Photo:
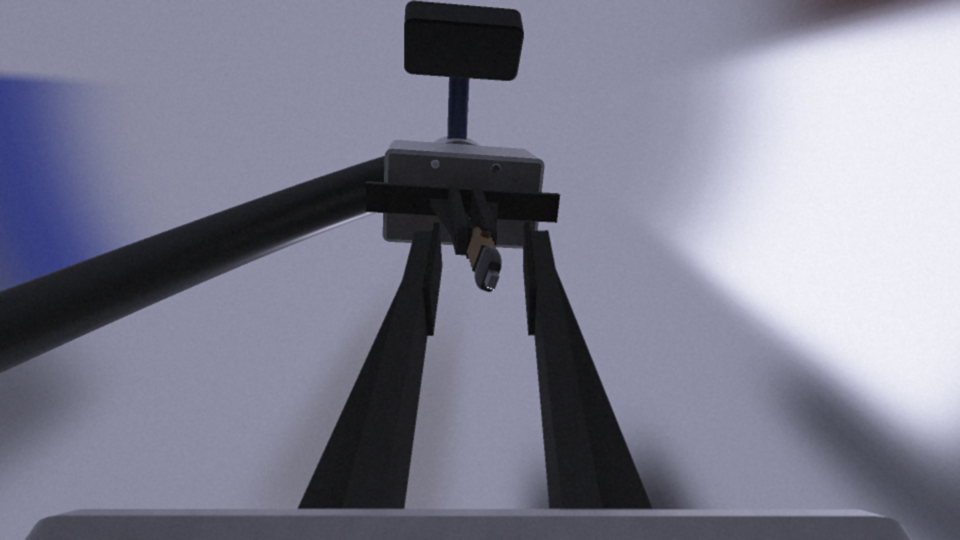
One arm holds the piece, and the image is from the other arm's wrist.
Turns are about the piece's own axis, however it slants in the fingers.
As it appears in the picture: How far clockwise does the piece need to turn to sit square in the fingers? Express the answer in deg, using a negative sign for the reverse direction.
-16
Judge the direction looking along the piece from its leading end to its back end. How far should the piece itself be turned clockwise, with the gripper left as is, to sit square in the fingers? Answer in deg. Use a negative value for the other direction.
-16
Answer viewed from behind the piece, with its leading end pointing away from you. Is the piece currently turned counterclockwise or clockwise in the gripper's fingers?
Counterclockwise
